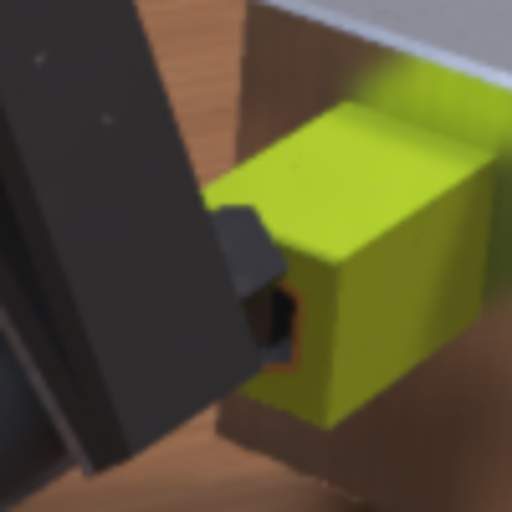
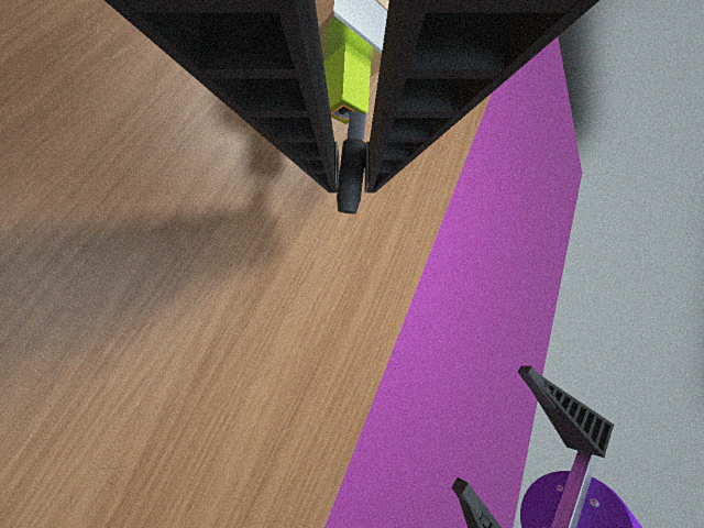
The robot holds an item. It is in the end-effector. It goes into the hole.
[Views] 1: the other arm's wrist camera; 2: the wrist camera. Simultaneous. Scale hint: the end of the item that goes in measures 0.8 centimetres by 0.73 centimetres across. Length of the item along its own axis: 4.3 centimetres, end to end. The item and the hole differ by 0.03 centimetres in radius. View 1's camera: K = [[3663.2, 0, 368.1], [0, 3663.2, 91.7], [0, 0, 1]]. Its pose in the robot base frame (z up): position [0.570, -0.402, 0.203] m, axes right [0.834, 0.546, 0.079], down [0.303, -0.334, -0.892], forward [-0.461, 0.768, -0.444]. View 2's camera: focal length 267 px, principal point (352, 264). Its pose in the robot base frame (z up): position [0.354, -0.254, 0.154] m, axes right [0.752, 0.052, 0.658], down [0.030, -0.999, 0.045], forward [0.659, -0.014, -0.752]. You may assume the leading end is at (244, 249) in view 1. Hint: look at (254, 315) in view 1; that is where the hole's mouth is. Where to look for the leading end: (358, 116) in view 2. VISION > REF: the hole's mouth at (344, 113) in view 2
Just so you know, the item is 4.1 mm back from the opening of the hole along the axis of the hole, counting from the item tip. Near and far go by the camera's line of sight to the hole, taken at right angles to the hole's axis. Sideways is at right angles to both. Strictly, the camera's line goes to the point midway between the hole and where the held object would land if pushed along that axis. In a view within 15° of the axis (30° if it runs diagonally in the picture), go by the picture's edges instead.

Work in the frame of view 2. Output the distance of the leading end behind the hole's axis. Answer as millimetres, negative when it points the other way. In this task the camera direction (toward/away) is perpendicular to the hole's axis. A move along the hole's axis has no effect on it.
-6
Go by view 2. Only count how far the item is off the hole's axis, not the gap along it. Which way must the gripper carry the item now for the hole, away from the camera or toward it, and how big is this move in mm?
Away from the camera, 6 mm.
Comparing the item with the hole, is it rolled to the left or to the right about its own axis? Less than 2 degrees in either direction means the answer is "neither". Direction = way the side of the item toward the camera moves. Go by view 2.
left
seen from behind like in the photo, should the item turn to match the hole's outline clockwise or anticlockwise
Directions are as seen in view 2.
clockwise
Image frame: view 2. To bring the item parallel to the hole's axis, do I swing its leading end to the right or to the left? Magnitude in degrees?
left, 4 degrees
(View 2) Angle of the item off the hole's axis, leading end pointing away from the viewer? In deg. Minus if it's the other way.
-1
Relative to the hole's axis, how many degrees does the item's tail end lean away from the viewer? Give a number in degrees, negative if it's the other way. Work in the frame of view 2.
1
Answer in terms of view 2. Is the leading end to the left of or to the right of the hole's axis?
right
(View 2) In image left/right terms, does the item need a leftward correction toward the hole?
Yes
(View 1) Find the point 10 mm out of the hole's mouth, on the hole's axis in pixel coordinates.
(182, 364)
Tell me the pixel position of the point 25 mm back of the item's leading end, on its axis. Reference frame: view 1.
(40, 385)
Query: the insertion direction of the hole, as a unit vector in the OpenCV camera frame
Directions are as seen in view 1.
[0.55, -0.33, 0.77]
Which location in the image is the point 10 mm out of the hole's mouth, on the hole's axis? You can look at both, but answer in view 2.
(343, 134)
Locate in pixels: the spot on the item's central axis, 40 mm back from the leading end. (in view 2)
(347, 205)
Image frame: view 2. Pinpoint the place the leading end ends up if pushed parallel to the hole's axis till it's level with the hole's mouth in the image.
(358, 107)
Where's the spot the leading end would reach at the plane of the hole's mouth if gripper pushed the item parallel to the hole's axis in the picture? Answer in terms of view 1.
(274, 230)
